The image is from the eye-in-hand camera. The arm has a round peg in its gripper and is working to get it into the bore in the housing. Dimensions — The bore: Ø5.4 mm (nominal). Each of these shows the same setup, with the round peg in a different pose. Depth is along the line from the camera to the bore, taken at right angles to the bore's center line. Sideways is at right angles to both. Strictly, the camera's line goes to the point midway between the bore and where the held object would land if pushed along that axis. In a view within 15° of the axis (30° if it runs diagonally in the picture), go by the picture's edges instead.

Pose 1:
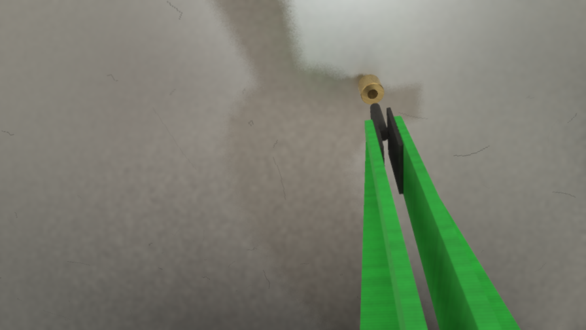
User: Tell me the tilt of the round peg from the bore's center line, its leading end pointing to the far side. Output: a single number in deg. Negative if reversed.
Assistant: 7
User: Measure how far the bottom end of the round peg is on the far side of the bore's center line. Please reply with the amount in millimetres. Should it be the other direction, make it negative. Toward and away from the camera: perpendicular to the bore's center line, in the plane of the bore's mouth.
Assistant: 3
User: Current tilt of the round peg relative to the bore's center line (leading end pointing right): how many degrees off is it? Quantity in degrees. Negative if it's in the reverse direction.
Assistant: 2
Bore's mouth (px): (372,94)
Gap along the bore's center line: 9 mm

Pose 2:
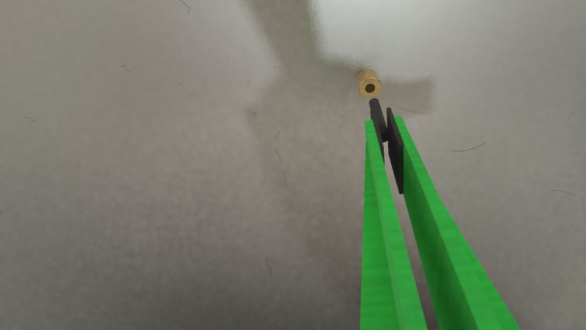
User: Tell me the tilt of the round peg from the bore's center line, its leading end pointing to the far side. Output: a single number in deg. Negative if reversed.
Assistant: 0
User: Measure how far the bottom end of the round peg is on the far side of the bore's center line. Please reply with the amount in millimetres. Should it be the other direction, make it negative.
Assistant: 0
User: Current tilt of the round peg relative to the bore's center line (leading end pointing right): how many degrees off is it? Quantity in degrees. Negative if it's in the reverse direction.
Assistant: 0
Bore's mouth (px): (370,88)
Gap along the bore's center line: 17 mm

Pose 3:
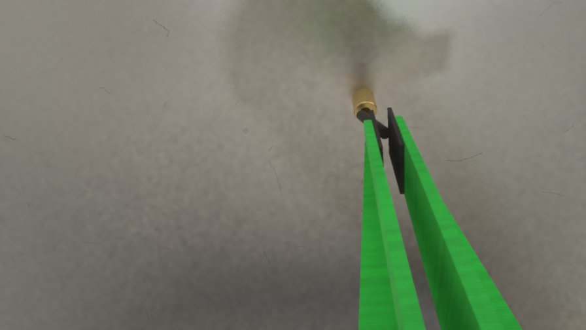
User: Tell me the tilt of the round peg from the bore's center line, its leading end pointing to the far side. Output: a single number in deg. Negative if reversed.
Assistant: 21
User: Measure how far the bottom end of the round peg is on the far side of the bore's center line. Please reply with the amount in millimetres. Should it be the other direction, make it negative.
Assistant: -1
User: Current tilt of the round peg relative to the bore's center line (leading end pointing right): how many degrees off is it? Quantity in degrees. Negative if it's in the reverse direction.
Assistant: -15
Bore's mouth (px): (365,111)
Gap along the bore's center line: 3 mm

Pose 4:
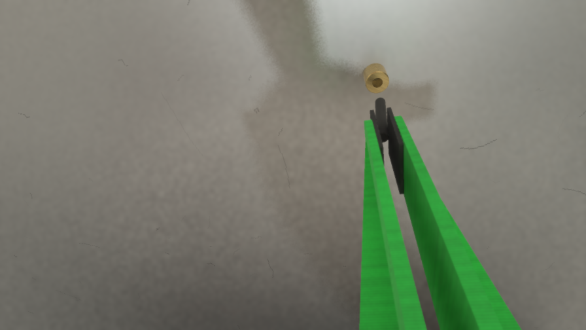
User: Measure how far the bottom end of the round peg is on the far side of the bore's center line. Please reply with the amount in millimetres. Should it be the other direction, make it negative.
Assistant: 4
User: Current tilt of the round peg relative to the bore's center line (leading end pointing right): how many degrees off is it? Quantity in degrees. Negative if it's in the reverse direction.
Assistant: 6
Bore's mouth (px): (377,82)
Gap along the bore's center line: 13 mm

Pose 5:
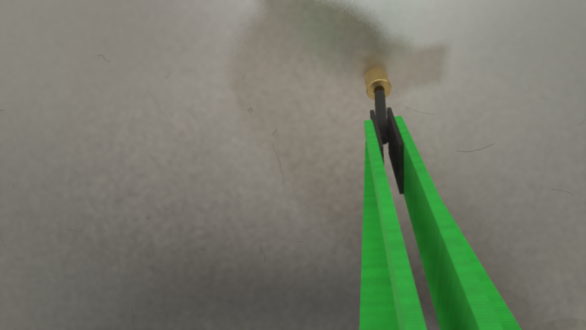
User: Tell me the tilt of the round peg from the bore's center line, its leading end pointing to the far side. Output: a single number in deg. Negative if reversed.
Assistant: -2
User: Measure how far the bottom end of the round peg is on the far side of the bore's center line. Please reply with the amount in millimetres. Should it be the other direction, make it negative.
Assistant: 0
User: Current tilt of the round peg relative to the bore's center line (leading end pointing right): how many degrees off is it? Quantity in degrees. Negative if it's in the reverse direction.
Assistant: 6
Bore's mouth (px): (379,90)
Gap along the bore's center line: 3 mm

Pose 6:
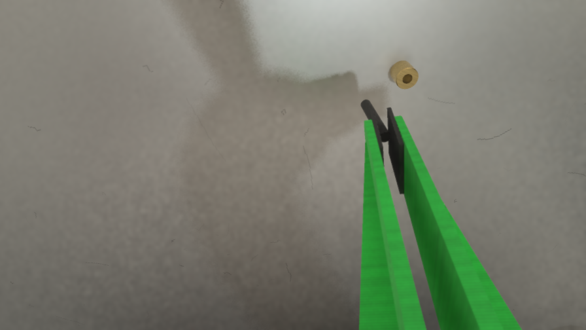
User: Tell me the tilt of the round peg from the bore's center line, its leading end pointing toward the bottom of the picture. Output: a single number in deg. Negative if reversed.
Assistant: 0
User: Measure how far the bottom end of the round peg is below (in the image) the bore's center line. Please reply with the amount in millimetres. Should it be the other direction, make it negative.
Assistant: 6
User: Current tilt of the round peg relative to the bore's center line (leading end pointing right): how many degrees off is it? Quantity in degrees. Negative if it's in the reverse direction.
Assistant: -3
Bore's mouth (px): (407,78)
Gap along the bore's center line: 18 mm

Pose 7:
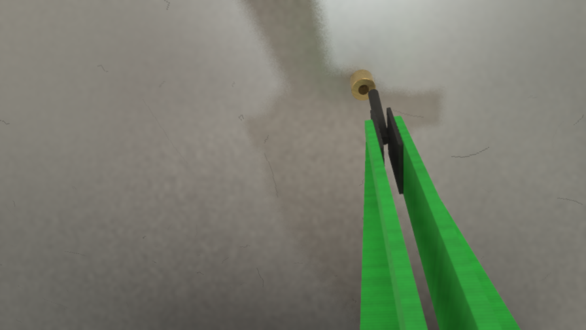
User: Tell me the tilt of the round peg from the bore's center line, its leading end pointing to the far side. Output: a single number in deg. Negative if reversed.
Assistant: -13
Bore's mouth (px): (363,89)
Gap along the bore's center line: 5 mm
